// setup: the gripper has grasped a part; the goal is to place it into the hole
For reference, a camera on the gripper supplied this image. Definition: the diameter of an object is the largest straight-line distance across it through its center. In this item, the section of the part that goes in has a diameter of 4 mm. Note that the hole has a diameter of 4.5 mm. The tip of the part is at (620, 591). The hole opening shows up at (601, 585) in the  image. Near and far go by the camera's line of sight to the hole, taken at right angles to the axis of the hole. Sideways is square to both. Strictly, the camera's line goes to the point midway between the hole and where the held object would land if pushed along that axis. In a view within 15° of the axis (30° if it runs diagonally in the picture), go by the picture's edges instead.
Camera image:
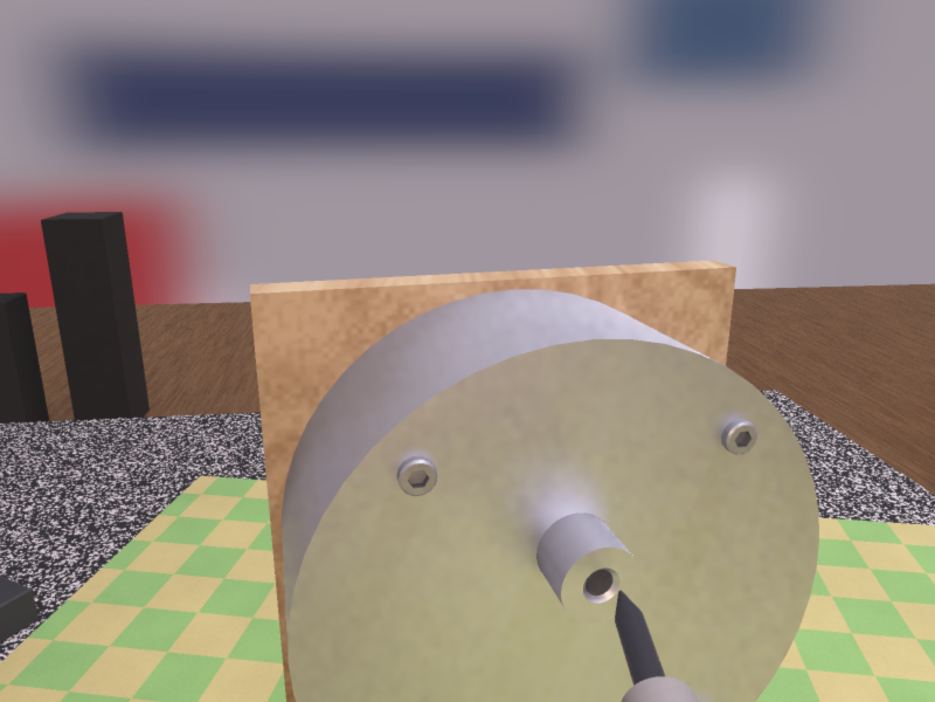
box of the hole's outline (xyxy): [587, 572, 615, 598]
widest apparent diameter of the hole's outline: 30 px
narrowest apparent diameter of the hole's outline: 23 px
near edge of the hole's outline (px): (594, 576)
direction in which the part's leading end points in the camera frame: [0.00, -0.29, 0.96]
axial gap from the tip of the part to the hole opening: 0.37 cm
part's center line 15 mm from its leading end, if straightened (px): (675, 663)
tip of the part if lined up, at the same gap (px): (612, 600)
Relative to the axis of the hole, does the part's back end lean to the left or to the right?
left
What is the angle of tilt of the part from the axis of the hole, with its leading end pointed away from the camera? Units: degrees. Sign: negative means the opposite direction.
9
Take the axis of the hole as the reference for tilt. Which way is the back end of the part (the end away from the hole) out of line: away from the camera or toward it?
Toward it
